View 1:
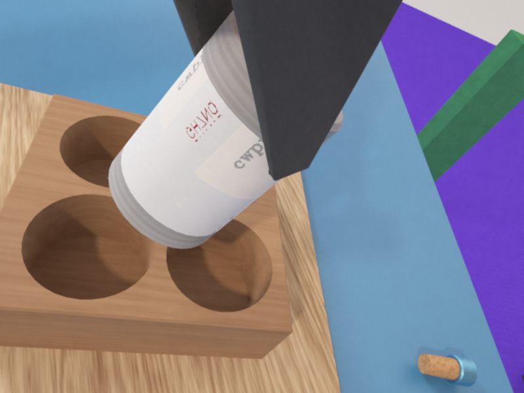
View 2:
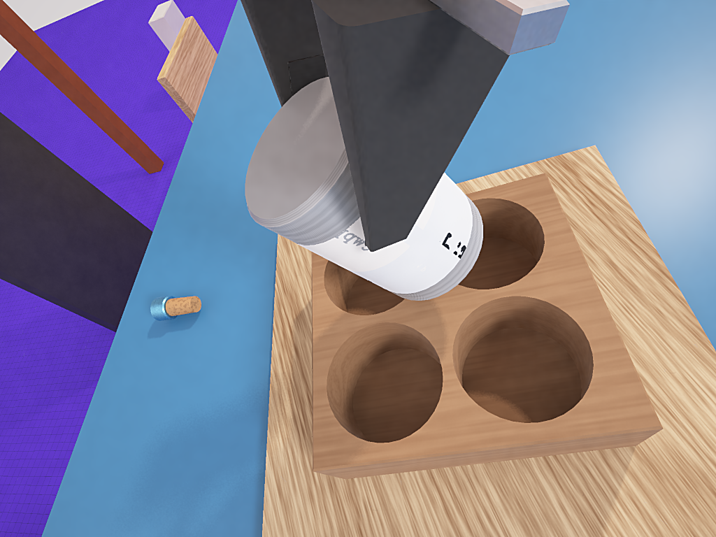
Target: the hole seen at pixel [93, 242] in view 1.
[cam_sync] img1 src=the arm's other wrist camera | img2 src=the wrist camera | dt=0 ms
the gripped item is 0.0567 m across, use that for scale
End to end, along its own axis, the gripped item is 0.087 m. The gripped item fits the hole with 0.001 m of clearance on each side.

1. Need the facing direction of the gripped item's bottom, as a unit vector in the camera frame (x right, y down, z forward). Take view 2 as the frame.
[0.63, 0.34, 0.70]

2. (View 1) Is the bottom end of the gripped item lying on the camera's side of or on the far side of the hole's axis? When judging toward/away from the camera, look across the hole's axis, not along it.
Far side

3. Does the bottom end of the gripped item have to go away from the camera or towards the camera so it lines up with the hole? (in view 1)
Towards

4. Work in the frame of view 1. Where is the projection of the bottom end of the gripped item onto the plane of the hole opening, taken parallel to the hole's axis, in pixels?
x=154, y=229

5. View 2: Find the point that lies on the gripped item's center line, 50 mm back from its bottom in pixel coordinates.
x=364, y=198

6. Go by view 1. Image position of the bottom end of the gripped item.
x=164, y=197

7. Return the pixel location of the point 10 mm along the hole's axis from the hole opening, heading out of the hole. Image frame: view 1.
x=94, y=230

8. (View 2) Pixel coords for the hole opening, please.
x=484, y=241

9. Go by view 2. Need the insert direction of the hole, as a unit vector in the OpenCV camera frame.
[0.32, 0.50, 0.80]

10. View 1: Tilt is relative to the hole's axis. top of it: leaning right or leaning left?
right

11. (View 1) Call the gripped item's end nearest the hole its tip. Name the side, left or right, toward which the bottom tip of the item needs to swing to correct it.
right

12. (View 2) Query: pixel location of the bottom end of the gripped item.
x=428, y=245

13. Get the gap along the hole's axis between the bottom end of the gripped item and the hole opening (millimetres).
26.8 mm

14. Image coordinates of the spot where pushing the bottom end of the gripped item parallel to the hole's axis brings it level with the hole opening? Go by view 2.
x=437, y=272

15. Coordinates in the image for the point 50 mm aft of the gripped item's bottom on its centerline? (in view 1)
x=230, y=131

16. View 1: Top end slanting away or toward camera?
away

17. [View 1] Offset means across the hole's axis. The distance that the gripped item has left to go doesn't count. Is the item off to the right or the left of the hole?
It's off to the right.

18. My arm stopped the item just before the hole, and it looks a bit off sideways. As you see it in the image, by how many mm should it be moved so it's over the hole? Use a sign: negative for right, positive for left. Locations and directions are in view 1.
+27.4 mm

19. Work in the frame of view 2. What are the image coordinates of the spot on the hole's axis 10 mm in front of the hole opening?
x=483, y=230

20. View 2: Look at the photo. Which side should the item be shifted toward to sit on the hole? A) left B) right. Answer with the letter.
B

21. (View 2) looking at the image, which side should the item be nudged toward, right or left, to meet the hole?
right
